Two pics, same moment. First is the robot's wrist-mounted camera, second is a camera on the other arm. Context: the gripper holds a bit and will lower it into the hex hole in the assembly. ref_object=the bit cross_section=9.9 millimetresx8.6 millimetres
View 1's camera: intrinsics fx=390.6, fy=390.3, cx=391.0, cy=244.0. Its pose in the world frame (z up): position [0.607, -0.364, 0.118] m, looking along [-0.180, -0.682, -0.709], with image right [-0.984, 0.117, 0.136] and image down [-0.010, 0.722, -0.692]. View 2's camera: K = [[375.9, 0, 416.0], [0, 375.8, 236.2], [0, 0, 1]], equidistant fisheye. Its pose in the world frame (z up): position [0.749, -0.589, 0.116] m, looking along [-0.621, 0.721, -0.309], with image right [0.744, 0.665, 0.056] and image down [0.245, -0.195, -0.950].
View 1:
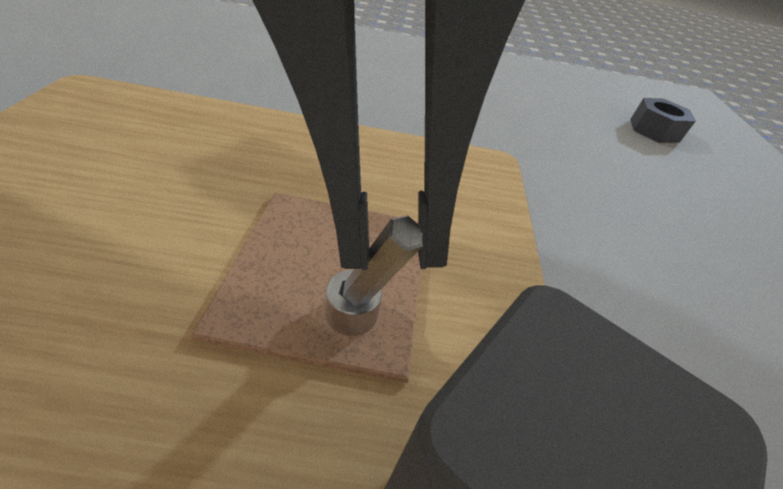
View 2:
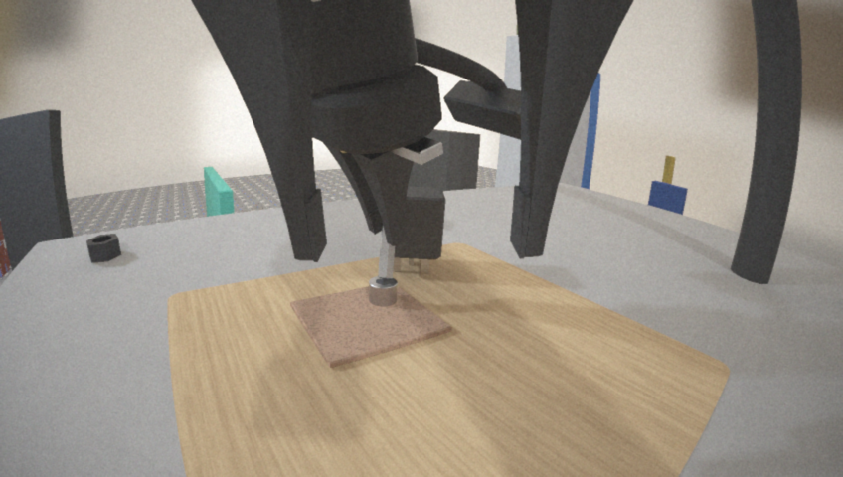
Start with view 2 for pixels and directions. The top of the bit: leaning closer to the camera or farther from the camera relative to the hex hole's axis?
farther
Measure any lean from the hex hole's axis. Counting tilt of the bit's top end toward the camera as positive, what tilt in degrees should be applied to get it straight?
20°
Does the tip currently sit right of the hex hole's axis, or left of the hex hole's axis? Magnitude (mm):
right, 1.1 mm
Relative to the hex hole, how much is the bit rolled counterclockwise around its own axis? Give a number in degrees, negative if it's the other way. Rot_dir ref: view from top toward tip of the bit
8
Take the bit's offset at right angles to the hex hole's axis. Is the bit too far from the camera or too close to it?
Too far from the camera, by 1.7 mm.
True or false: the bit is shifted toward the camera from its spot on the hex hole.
False
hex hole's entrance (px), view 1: (354, 290)
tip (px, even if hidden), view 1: (356, 292)
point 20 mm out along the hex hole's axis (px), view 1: (359, 247)
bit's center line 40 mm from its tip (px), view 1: (407, 232)
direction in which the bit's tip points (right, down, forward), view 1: [-0.37, 0.45, 0.81]
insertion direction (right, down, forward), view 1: [-0.14, 0.69, 0.71]
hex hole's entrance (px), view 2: (383, 281)
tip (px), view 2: (385, 278)
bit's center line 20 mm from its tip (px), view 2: (387, 246)
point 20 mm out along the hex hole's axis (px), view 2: (384, 251)
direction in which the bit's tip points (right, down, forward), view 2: [-0.08, 1.00, -0.04]
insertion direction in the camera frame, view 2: [-0.06, 0.95, 0.31]
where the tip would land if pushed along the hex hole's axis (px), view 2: (385, 280)
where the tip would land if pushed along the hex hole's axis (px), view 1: (356, 295)
